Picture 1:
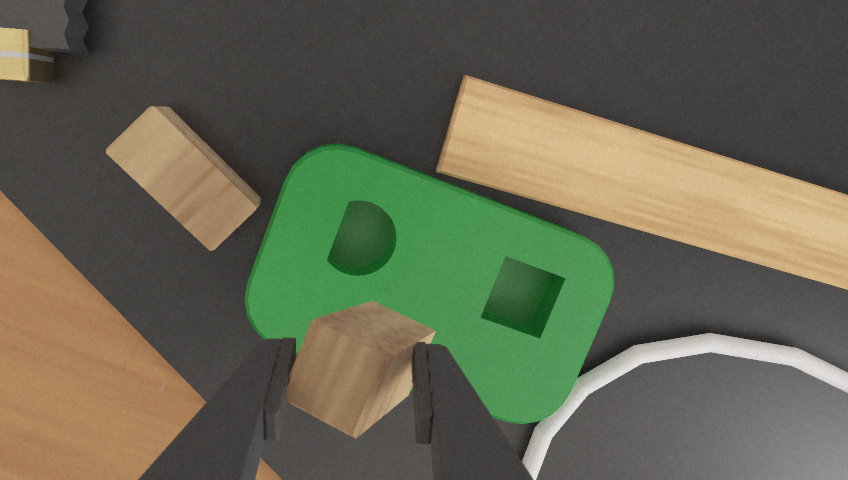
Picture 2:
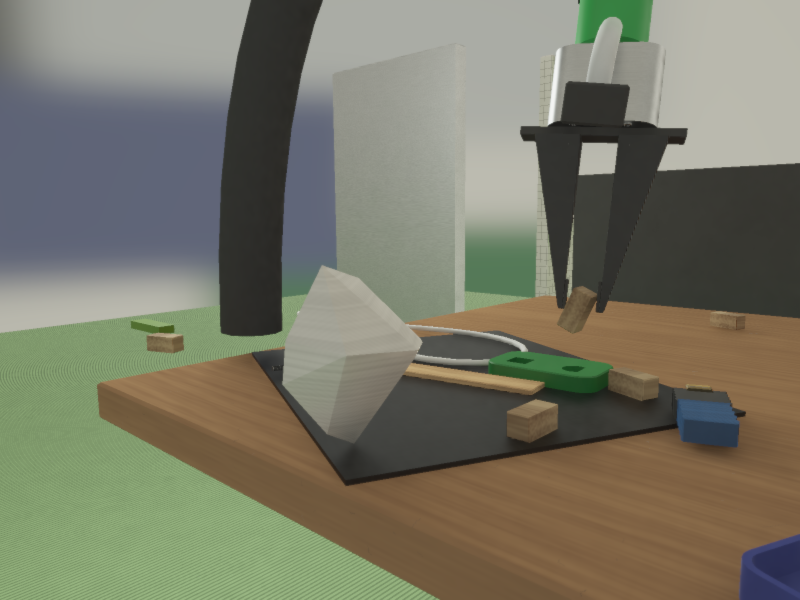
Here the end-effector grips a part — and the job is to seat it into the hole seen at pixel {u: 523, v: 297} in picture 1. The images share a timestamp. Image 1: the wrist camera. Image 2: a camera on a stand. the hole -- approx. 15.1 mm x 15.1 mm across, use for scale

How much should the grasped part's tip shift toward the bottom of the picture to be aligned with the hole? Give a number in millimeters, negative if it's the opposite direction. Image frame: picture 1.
-2
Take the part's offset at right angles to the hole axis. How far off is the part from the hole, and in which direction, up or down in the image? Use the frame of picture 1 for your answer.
2 mm down
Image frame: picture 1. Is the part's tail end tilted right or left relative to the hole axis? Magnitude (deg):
left, 22 deg
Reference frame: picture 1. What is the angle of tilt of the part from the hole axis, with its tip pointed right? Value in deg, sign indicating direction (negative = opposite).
22
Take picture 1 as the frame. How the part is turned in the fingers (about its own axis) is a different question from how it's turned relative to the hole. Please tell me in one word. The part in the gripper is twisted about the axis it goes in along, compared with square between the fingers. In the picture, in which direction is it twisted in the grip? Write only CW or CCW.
CW
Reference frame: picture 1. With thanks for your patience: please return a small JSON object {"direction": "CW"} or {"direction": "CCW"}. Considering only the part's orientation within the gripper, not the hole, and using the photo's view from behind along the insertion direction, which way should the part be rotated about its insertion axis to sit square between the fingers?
{"direction": "CCW"}
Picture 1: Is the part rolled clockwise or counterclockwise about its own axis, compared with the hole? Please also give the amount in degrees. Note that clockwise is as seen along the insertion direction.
clockwise, 1 deg
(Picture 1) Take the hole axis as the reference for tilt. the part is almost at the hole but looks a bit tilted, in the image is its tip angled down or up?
its tip is angled down.
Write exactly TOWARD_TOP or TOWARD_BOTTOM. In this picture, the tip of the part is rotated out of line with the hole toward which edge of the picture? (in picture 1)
TOWARD_BOTTOM
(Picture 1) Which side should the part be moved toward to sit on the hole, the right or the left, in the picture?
right
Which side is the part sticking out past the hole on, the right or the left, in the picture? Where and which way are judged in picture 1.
left
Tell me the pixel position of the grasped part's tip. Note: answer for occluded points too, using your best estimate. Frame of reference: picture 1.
(391, 347)
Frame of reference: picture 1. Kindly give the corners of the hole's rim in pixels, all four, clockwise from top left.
(505, 255), (565, 278), (540, 338), (480, 317)
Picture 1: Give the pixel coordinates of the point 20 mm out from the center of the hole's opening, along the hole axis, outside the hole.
(550, 324)
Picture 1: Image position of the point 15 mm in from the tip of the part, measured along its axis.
(364, 362)
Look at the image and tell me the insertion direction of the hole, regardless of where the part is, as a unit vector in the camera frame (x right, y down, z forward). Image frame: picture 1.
[-0.13, -0.18, 0.98]
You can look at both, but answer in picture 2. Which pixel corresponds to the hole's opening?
(520, 360)
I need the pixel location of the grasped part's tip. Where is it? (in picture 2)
(568, 328)
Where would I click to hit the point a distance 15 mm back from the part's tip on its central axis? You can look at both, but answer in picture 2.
(578, 309)
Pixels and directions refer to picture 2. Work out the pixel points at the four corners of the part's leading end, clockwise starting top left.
(557, 324), (565, 322), (580, 331), (572, 333)
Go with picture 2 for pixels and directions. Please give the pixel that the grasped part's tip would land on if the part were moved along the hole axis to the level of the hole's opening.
(567, 362)
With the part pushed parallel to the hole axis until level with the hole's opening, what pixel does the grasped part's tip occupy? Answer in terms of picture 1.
(382, 311)
